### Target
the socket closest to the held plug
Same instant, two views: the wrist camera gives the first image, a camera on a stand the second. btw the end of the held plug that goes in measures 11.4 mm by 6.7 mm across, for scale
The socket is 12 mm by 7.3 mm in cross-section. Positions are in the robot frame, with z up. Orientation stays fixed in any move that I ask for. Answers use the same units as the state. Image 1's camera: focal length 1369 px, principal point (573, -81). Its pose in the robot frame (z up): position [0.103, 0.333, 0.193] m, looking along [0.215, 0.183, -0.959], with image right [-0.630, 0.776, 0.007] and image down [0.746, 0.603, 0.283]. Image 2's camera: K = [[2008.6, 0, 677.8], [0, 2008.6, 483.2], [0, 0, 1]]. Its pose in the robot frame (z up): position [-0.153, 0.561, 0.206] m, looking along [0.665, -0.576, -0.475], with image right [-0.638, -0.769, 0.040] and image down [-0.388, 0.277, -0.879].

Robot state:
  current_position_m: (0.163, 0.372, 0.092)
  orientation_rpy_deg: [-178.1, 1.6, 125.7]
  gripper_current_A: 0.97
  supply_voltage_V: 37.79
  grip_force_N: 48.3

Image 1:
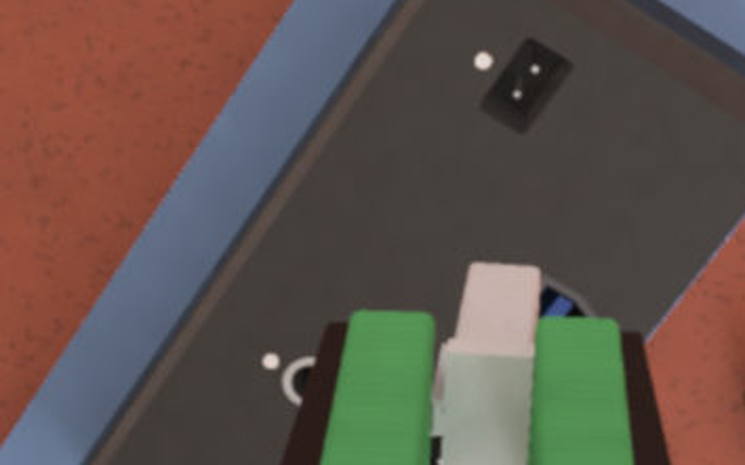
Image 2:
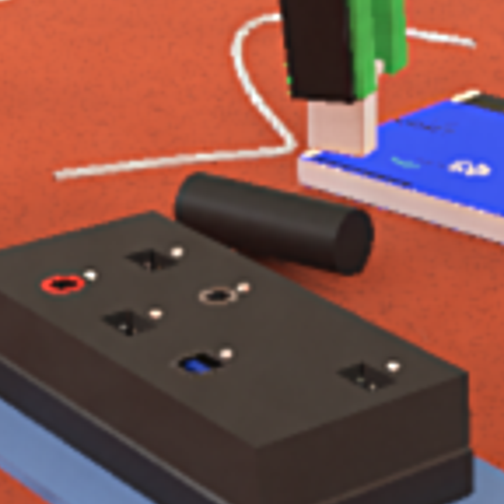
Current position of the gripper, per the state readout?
(0.163, 0.372, 0.092)

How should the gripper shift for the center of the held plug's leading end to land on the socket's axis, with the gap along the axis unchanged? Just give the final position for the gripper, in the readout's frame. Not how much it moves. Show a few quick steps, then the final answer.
Now at (0.163, 0.372, 0.092)
Move by (-0.003, -0.002, 0.000)
x: 0.163 - 0.003 = 0.160
y: 0.372 - 0.002 = 0.370
z: 0.092 + 0.000 = 0.092
Answer: (0.160, 0.370, 0.092)

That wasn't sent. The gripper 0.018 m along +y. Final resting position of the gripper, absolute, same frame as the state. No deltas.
(0.163, 0.390, 0.092)
